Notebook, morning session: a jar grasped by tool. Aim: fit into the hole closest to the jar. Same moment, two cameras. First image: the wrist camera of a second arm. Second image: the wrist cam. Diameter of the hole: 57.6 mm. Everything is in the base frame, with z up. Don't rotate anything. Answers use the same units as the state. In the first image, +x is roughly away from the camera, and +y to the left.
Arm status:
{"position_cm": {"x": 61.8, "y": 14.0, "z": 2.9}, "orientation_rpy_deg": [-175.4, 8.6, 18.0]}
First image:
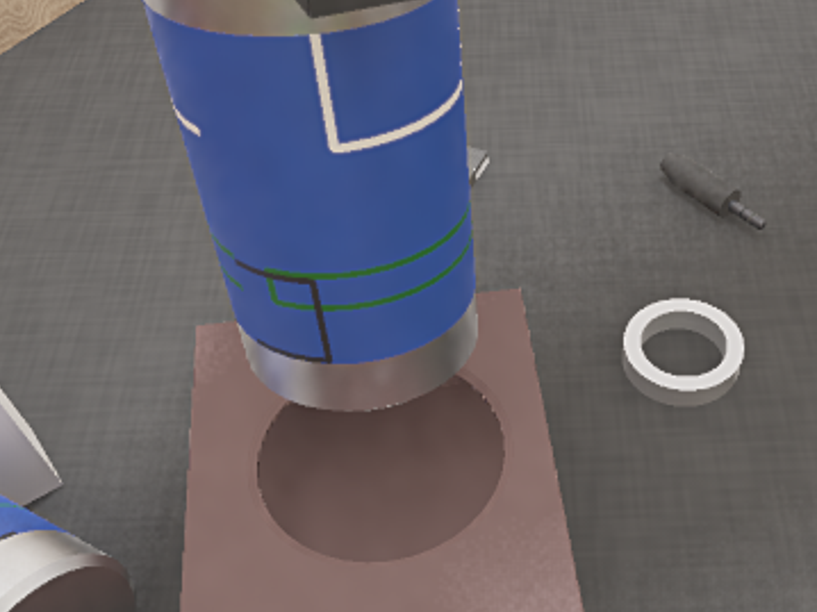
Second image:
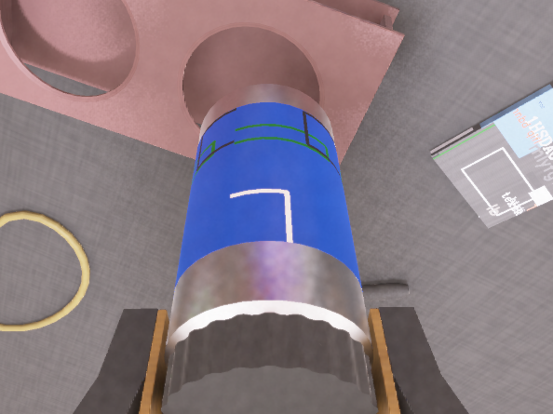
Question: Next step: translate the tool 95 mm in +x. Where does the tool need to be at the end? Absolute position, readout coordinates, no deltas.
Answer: {"x": 71.3, "y": 14.0, "z": 2.9}
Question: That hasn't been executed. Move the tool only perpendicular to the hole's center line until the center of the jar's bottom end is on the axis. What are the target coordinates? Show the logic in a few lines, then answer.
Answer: Now at {"x": 61.8, "y": 14.0, "z": 2.9}
Move by {"x": -1.1, "y": 0.1, "z": 0.0}
x: 61.8 - 1.1 = 60.7
y: 14.0 + 0.1 = 14.1
z: 2.9 + 0.0 = 2.9
Answer: {"x": 60.7, "y": 14.1, "z": 2.9}
